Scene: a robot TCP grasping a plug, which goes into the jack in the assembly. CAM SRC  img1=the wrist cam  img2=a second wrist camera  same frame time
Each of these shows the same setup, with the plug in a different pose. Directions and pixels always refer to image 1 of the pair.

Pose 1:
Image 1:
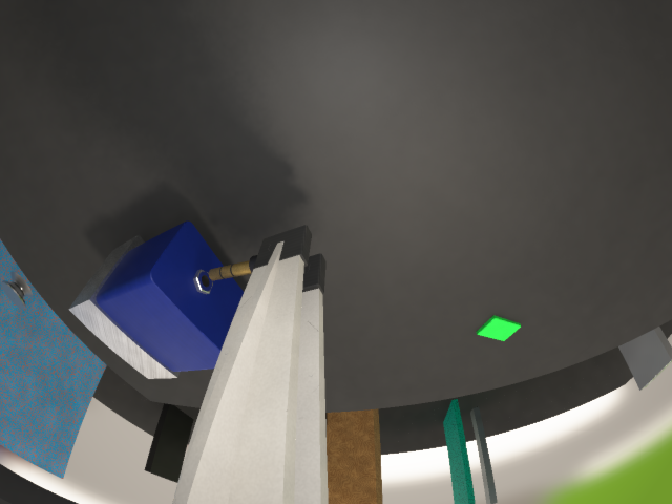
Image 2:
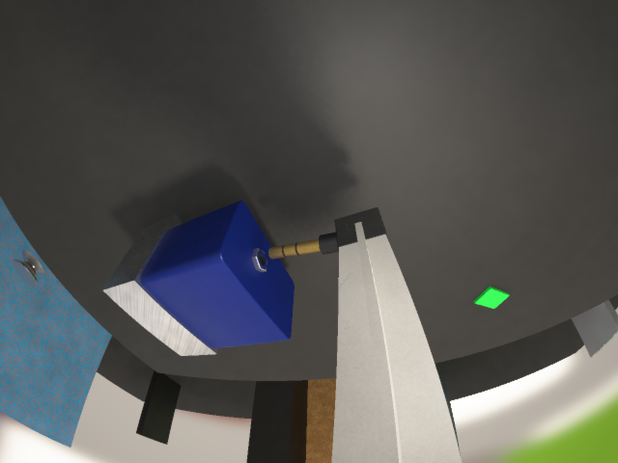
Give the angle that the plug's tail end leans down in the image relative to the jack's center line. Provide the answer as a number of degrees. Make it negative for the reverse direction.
4.7
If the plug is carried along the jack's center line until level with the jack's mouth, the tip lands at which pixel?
(204, 277)
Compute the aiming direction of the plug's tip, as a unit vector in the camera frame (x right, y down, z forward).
[-0.91, 0.17, 0.37]

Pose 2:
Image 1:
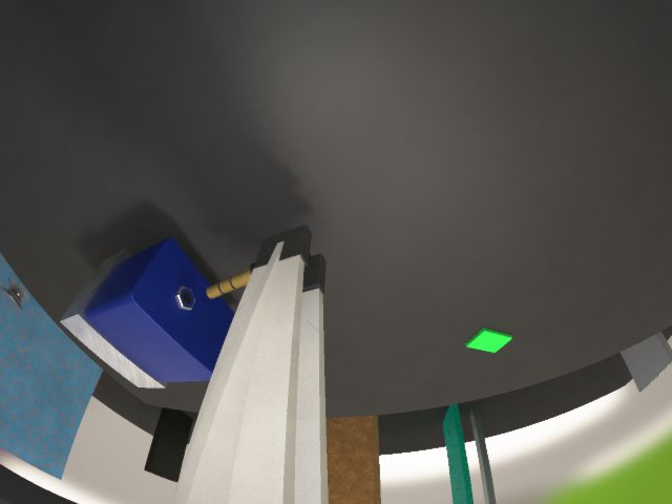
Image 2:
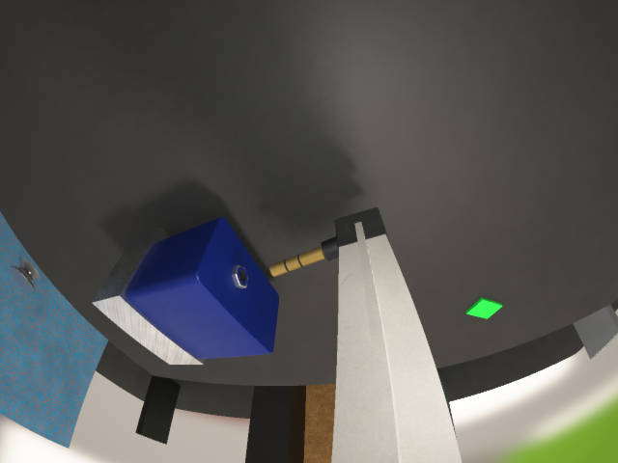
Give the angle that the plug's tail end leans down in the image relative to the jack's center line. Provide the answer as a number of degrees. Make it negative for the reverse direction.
-5.4
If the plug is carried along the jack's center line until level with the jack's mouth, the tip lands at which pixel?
(184, 300)
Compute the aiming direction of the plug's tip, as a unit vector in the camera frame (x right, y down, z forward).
[-0.90, 0.36, 0.24]
